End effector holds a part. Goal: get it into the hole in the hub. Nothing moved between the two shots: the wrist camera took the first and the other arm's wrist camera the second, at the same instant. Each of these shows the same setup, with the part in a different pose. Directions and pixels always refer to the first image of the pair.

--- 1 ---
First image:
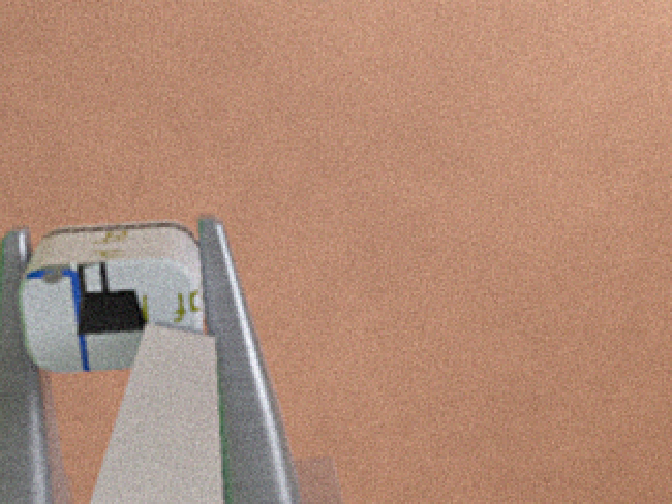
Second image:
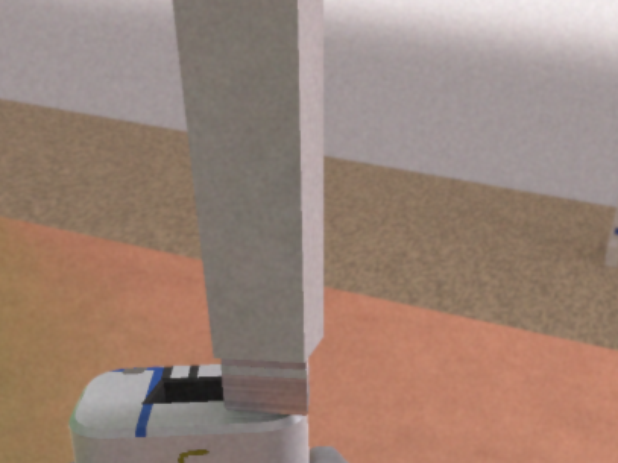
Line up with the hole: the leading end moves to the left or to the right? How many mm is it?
8.9 mm left
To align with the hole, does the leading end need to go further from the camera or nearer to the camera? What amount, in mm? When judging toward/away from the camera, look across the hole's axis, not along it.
2.5 mm nearer
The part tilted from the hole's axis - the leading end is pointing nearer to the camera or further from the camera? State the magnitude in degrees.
3° further
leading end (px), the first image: (177, 342)

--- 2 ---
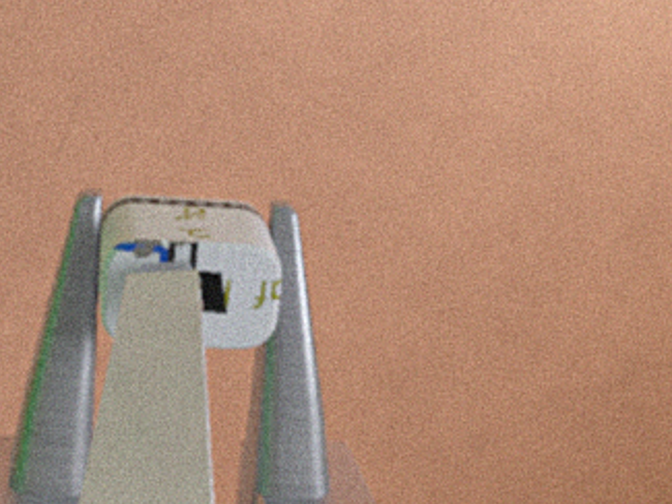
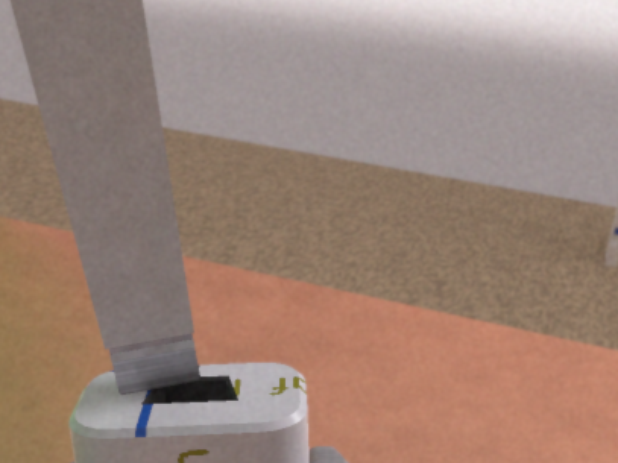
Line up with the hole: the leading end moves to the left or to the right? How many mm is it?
2.9 mm right
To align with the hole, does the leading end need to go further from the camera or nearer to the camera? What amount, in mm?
2.6 mm further
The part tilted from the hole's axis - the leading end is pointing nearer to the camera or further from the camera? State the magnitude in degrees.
0°
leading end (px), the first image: (166, 278)

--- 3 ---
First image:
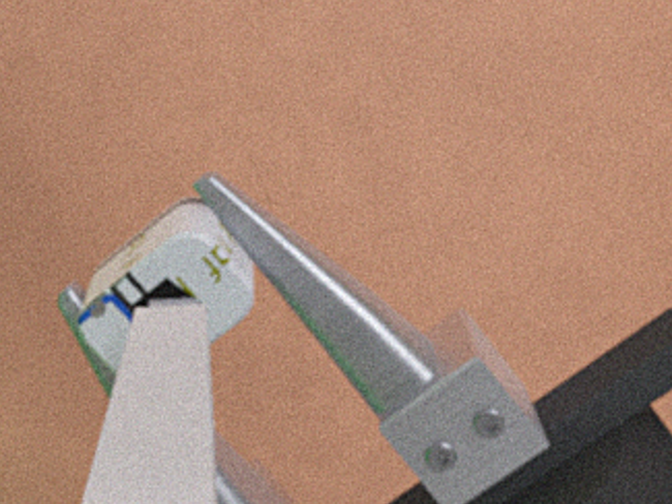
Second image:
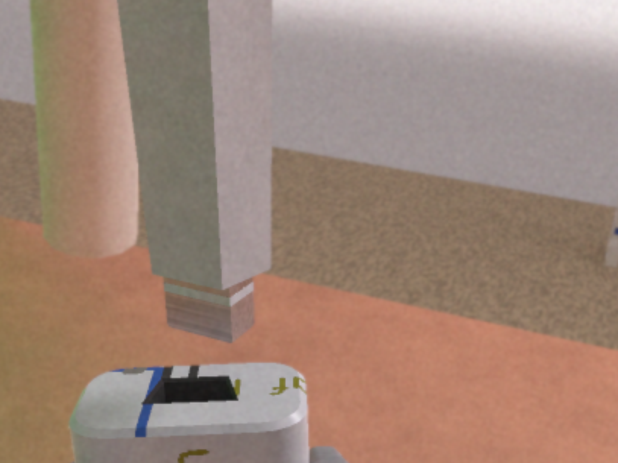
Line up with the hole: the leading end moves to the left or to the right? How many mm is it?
1.9 mm left
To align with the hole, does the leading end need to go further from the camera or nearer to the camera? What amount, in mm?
2.0 mm further
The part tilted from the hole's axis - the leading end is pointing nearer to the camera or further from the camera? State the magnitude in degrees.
1° further
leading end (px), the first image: (175, 315)
